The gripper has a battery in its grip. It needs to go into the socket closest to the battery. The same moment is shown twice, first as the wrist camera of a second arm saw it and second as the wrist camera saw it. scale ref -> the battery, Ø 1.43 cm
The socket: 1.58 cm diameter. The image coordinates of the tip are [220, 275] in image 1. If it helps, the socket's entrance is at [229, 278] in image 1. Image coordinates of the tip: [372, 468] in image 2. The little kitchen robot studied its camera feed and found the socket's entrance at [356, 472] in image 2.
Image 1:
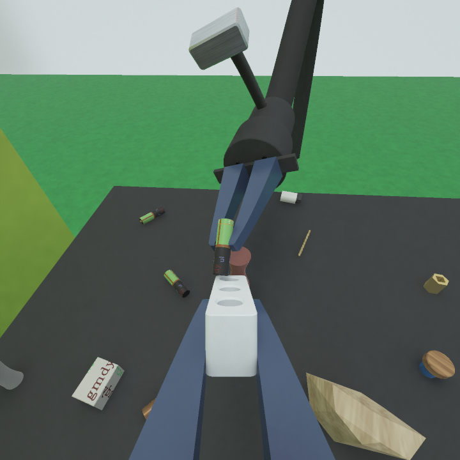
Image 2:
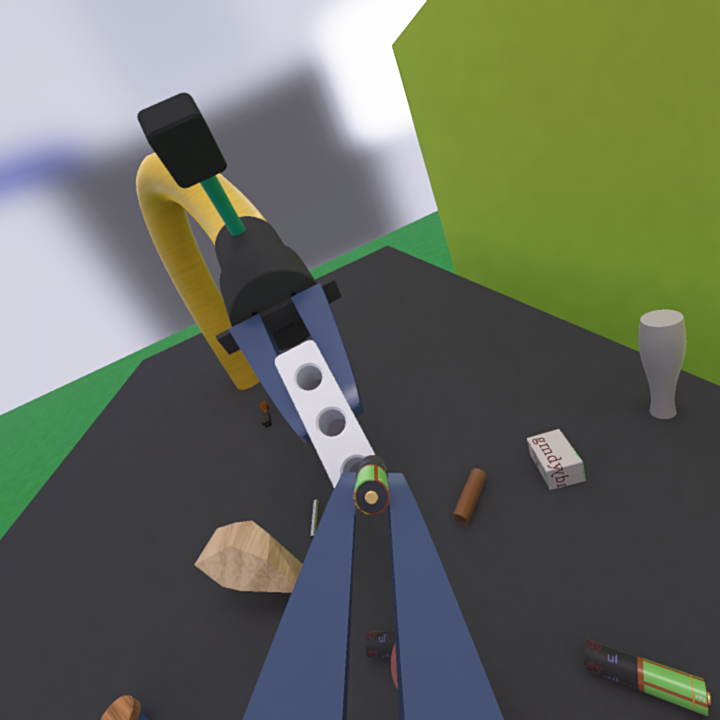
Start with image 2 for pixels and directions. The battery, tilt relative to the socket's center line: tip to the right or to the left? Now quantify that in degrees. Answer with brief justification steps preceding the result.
Tip at [372, 468]
50 mm back along its center line: [371, 497]
If it were straight, that would be at [366, 460]
The difference has a component of 4.9 px to the right
At about 2.49 px/mm, that's 4.9 / 2.49 = 2.0 mm
Its tail end leans asin(2.0 / 50) = 2° that way, so its tip points to the left
Answer: 2° left
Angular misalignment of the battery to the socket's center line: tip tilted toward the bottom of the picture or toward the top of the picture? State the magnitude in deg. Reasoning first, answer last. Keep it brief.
Tip at [372, 468]
50 mm back along its center line: [371, 497]
If it were straight, that would be at [366, 460]
The difference has a component of 36.8 px toward the bottom of the picture
At about 2.62 px/mm, that's 36.8 / 2.62 = 14.0 mm
Its tail end leans asin(14.0 / 50) = 16° that way, so its tip points toward the top of the picture
Answer: 16° up
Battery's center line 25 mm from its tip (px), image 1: [223, 247]
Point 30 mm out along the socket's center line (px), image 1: [229, 244]
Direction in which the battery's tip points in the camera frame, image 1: [-0.10, 0.96, -0.25]
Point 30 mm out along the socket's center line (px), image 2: [350, 468]
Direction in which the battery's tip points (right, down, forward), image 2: [0.04, 0.06, 1.00]
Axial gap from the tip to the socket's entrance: 2.7 mm
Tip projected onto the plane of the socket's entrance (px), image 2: [372, 468]
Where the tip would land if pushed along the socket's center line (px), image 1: [220, 278]
